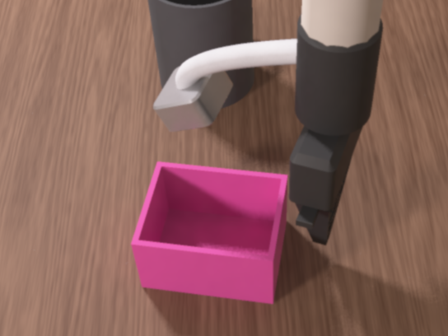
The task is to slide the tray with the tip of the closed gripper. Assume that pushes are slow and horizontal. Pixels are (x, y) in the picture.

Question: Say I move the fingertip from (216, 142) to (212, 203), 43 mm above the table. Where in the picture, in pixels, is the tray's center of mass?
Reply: (214, 235)

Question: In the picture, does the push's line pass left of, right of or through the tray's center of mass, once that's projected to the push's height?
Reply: Through it

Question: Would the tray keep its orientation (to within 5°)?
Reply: Yes
